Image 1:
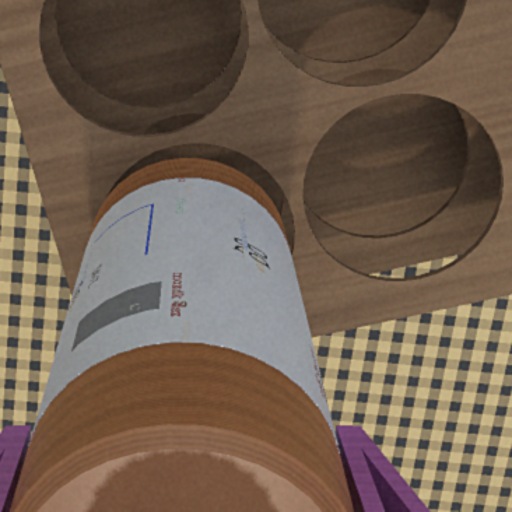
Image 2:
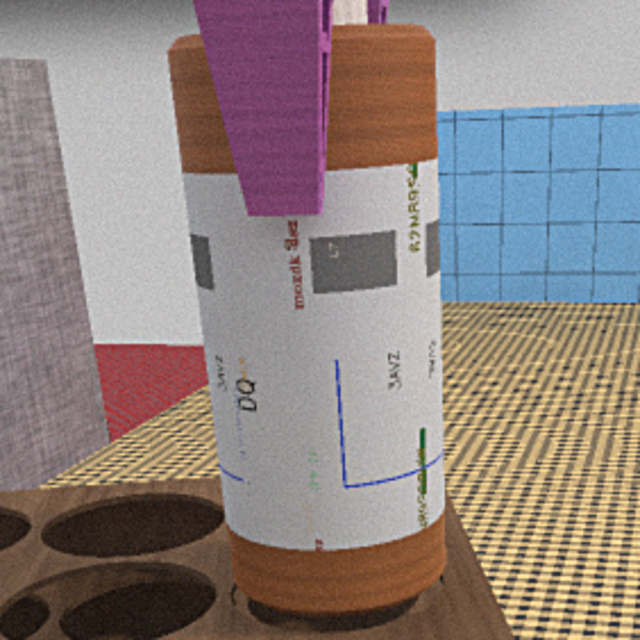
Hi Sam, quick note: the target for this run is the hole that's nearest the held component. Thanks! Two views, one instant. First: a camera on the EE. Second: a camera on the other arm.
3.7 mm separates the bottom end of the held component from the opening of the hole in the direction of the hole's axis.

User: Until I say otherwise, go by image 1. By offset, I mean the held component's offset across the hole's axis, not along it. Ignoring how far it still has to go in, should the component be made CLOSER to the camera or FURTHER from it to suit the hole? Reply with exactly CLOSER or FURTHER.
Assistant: CLOSER

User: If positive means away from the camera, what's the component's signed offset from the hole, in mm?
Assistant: +1 mm

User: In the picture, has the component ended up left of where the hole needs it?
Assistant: Yes

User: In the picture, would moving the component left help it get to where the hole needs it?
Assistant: No
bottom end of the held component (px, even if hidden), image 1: [188, 247]
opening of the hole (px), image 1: [196, 236]
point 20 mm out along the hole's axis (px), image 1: [197, 274]
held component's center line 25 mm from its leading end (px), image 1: [187, 297]
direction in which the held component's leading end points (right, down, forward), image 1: [0.01, -0.25, 0.97]
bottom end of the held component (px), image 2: [340, 573]
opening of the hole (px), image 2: [337, 585]
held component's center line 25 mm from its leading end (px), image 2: [332, 466]
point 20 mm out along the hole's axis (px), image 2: [331, 501]
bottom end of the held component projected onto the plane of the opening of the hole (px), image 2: [341, 588]
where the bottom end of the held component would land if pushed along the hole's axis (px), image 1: [188, 241]

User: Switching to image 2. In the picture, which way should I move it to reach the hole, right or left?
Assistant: left

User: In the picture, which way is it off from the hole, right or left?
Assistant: right
